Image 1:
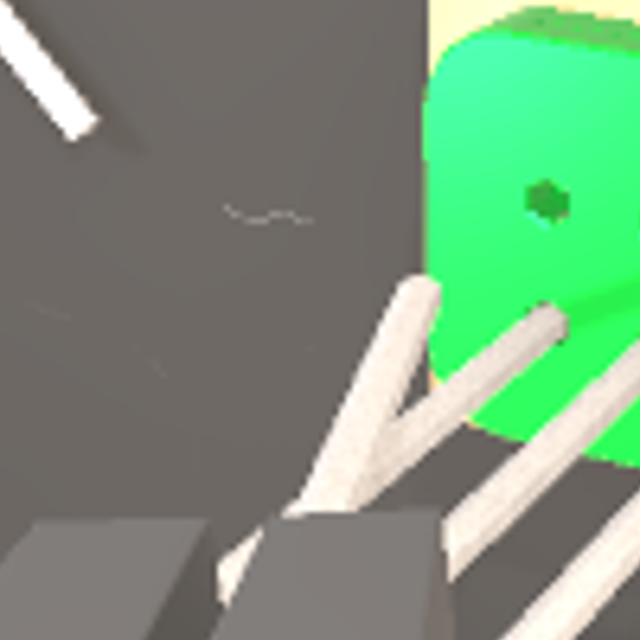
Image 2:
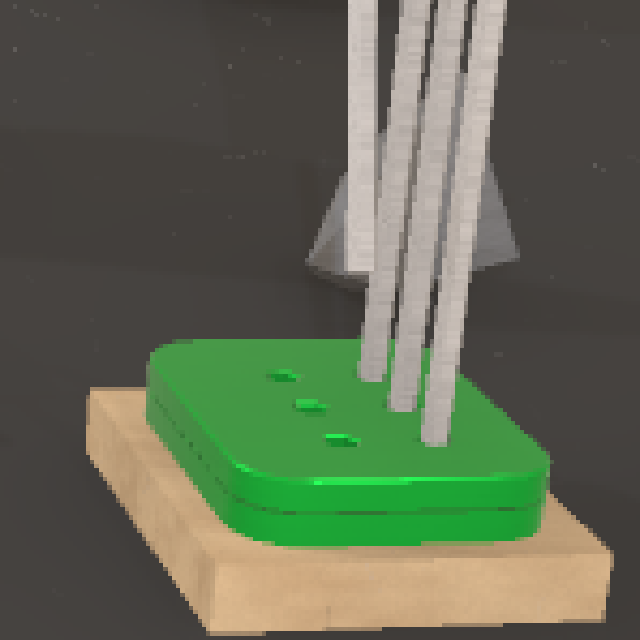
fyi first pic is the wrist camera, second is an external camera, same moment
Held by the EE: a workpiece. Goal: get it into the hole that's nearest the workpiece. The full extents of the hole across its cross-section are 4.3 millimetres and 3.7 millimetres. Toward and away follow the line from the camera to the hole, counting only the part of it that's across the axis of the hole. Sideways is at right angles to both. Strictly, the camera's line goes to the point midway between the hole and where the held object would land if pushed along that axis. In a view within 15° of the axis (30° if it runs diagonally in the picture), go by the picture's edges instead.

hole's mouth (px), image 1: (547, 203)
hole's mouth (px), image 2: (341, 440)
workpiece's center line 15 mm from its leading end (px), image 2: (361, 143)
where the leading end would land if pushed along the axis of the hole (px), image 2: (340, 440)
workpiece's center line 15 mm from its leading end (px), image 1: (380, 385)

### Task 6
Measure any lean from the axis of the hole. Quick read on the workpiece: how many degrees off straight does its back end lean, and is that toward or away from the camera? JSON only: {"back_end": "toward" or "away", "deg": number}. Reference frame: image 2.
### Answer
{"back_end": "away", "deg": 19}

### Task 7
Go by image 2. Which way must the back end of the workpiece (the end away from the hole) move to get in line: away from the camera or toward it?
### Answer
Toward it
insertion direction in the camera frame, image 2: [-0.06, 0.93, 0.37]
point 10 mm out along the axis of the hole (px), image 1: (490, 244)
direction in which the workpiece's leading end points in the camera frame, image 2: [0.00, 1.00, 0.03]
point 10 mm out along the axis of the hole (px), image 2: (350, 361)

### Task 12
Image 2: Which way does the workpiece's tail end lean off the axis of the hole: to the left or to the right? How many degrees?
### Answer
6° left

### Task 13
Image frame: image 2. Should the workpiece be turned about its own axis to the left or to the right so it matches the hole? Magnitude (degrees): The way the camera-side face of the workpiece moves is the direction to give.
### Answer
Can't tell exactly from this view: probably between 28° left and 10° right. I'd look again from closer, or from another side.
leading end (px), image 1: (420, 293)
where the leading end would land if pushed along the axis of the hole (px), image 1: (547, 203)
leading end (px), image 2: (360, 272)
